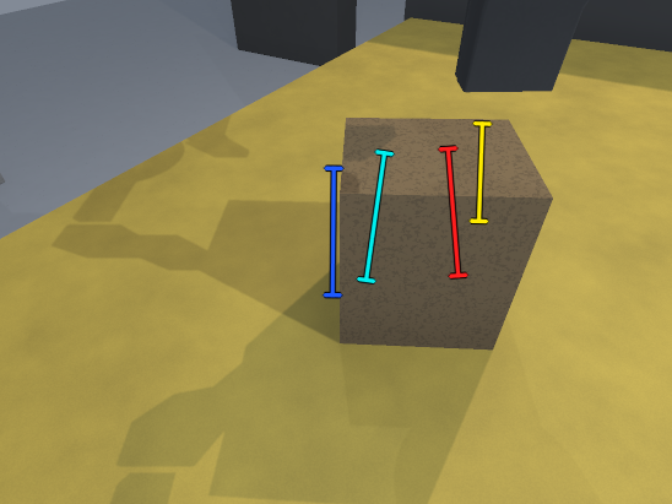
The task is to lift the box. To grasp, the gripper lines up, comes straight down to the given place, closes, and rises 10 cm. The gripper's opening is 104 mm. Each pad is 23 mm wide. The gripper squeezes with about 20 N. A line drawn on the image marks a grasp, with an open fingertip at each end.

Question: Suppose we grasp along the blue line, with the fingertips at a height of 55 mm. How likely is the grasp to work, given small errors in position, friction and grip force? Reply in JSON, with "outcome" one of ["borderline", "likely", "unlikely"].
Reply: {"outcome": "likely"}
